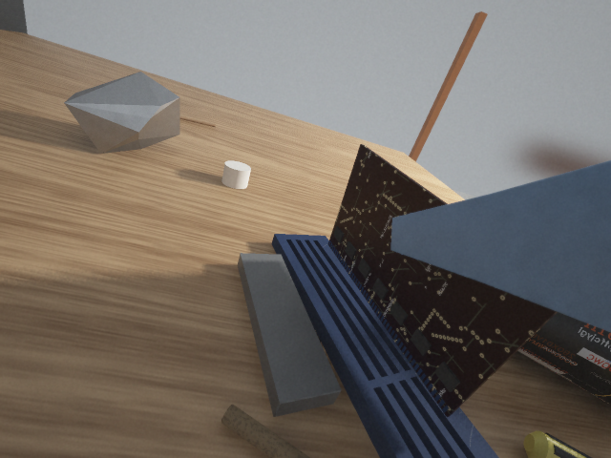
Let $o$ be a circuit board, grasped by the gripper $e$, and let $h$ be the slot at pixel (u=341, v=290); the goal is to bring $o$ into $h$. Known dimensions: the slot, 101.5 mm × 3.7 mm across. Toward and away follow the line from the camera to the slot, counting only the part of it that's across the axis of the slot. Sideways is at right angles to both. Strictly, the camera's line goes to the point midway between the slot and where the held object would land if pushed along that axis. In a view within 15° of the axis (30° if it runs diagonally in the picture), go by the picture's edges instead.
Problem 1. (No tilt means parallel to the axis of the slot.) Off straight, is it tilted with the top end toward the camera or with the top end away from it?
Top toward

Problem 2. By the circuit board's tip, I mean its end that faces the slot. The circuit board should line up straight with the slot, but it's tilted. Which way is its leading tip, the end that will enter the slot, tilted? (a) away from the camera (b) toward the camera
a

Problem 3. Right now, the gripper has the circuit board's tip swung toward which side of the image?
Right

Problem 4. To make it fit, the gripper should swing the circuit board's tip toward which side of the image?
Left

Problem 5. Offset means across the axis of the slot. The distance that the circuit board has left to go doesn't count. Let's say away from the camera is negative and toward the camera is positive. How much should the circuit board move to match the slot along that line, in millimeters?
-16 mm

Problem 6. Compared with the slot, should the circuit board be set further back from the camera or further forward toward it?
Further back

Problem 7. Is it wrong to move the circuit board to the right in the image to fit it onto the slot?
Yes

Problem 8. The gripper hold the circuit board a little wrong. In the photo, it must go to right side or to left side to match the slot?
Left side
